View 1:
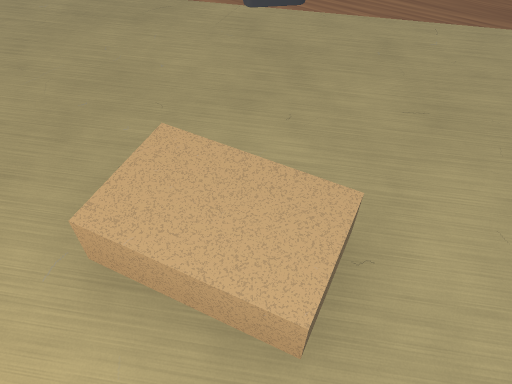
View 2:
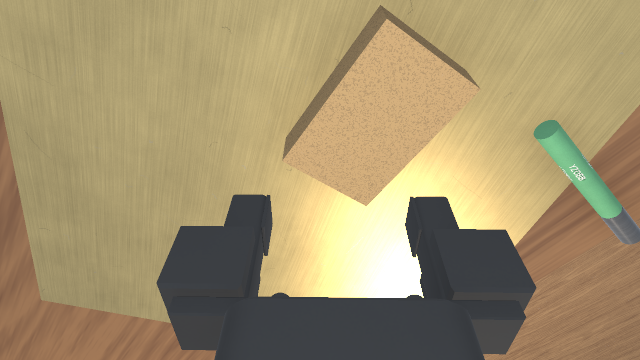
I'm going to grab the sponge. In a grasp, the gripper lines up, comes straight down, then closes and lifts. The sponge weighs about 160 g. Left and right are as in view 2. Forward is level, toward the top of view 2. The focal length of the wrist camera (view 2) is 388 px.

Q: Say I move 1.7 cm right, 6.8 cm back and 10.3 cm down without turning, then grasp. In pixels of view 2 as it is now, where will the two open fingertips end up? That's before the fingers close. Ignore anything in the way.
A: (319, 185) and (393, 186)

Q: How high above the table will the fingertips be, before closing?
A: 1.9 cm

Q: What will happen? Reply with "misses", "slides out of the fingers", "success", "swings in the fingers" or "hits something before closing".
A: slides out of the fingers

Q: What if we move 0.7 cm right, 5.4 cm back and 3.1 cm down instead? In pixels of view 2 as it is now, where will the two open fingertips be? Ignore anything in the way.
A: (298, 247) and (396, 248)

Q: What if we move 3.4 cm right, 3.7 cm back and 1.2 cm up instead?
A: (357, 295) and (483, 296)

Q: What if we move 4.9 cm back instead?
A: (279, 290) and (392, 291)

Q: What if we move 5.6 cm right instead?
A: (417, 210) and (553, 211)

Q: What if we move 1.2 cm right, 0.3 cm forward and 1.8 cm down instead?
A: (303, 176) and (429, 178)

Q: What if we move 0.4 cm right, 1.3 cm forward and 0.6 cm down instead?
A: (281, 173) and (419, 174)

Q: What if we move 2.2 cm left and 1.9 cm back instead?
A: (222, 243) and (347, 244)

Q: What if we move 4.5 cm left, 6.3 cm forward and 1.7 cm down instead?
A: (123, 25) and (284, 26)
